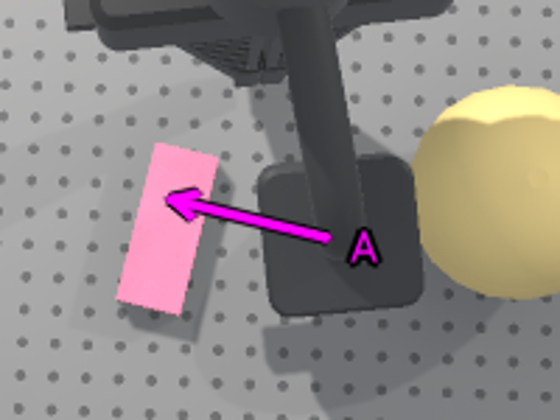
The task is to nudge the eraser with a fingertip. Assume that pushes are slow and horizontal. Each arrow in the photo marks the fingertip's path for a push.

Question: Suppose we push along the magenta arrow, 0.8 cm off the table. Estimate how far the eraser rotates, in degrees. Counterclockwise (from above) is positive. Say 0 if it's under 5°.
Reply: 37
